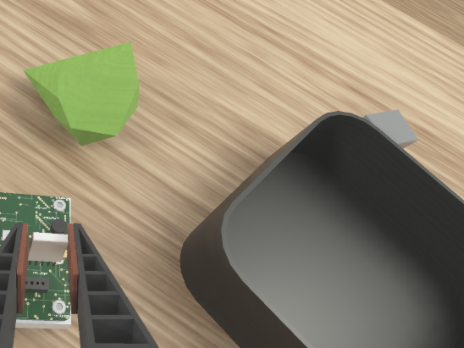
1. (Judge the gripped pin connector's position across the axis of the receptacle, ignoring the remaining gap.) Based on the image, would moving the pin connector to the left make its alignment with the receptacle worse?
No

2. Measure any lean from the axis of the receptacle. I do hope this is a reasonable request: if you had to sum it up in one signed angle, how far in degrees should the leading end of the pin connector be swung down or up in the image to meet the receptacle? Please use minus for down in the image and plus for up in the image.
+13°

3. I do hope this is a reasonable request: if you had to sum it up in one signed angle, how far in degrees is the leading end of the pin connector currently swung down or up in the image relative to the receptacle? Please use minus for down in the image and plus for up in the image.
-13°

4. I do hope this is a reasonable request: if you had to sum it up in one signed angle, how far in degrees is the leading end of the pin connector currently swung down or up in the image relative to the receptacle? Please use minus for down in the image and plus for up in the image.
-13°

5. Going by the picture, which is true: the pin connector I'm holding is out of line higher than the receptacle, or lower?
higher

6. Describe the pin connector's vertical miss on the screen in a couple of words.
Too far up

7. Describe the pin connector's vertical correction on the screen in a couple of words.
Move it down
